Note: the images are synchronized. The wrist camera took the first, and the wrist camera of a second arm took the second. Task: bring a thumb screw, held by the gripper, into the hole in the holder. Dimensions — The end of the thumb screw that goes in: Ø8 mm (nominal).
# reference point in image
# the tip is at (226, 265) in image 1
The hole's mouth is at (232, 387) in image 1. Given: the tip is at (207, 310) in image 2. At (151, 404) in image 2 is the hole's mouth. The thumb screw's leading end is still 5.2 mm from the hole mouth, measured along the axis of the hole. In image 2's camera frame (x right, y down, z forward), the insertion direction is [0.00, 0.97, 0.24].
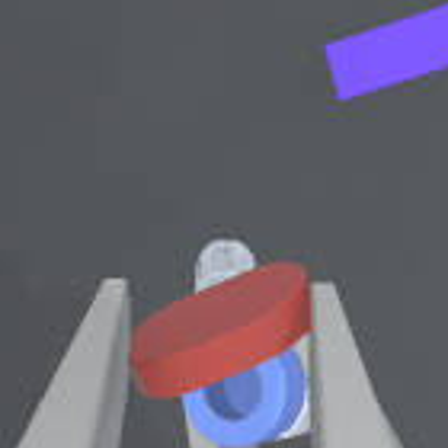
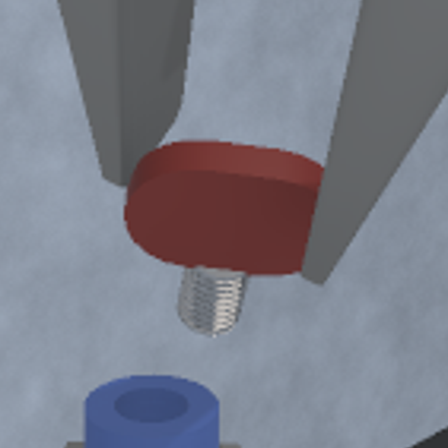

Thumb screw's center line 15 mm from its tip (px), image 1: (222, 312)
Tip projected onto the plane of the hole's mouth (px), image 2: (207, 350)
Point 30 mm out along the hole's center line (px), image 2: (151, 151)
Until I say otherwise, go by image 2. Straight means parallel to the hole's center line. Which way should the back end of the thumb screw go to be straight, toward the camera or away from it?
Away from the camera, by 30.2°.
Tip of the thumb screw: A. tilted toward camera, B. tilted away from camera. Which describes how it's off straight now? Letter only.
B
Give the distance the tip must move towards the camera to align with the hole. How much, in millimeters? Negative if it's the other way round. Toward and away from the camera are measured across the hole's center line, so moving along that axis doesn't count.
+15
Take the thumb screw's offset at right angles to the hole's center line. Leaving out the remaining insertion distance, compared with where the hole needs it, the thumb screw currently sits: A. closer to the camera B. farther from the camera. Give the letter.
B
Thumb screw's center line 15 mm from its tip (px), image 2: (226, 233)
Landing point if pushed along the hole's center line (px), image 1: (239, 267)
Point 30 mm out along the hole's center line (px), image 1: (141, 396)
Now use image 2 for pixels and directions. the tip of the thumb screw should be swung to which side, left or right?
right
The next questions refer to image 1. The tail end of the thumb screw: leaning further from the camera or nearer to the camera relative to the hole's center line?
Nearer
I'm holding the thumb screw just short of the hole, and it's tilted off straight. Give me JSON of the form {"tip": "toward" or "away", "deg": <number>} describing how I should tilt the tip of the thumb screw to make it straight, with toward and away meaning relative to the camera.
{"tip": "toward", "deg": 19.3}
